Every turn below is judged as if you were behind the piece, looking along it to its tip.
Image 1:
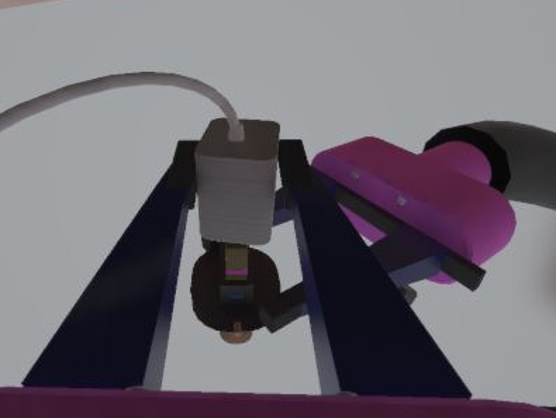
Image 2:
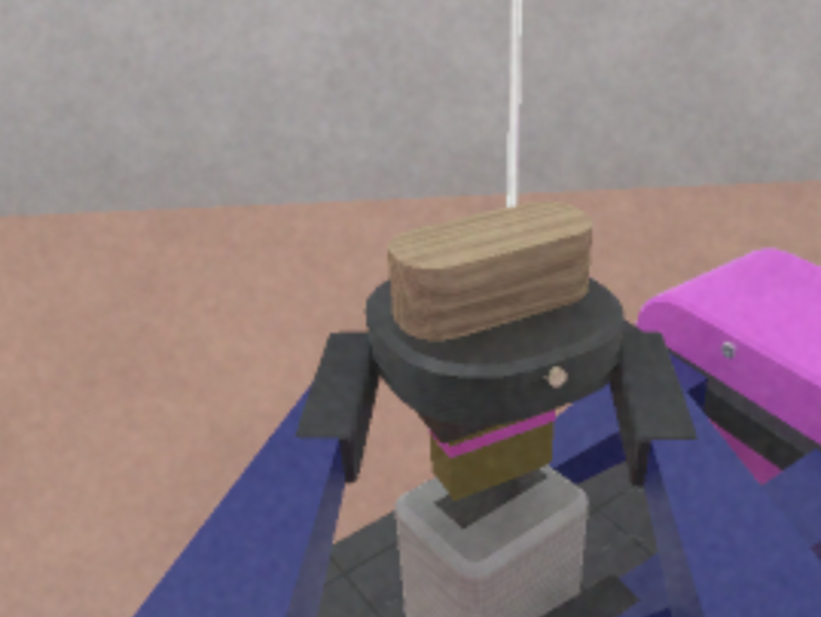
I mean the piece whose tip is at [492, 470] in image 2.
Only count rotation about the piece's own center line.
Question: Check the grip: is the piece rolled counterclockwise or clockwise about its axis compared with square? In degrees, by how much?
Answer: 30 degrees counterclockwise
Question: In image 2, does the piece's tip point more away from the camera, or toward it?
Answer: Away
